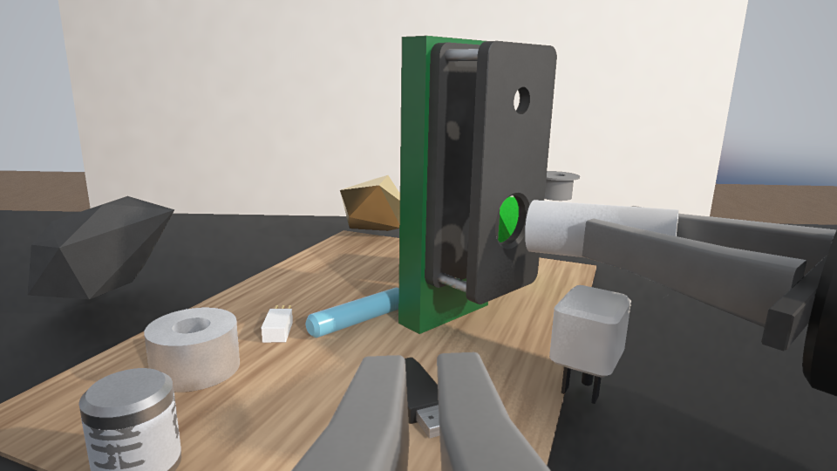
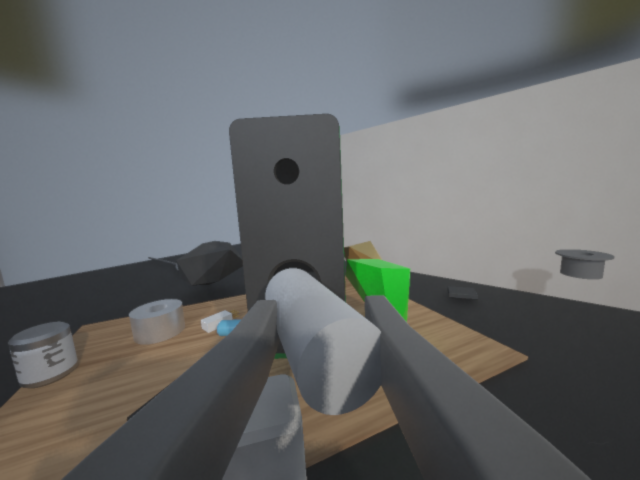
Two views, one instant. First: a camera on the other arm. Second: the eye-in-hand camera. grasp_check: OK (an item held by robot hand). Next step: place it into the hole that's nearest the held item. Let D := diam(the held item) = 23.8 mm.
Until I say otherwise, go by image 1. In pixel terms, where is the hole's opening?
(513, 221)

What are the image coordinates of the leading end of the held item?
(532, 225)

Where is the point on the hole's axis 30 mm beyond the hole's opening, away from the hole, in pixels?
(569, 235)

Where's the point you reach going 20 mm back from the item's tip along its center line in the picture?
(576, 229)

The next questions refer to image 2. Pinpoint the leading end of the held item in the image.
(291, 293)

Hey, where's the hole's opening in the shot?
(294, 285)

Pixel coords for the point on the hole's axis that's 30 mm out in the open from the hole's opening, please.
(285, 312)

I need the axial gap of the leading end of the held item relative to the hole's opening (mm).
11 mm

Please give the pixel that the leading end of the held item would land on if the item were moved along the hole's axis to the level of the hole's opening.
(294, 285)

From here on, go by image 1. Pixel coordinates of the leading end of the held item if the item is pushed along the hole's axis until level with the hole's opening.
(513, 221)

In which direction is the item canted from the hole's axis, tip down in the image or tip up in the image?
down

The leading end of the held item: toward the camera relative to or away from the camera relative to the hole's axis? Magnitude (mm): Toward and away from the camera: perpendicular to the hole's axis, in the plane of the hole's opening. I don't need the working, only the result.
0 mm

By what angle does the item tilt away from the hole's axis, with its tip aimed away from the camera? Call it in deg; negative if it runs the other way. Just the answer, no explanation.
-18

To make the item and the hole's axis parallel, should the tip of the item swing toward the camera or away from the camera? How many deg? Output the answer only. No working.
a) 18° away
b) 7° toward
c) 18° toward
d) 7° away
a

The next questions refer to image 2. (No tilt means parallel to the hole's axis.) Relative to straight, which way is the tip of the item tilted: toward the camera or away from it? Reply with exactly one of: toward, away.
away

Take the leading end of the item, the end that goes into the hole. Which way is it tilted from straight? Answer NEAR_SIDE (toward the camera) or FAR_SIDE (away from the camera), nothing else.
FAR_SIDE
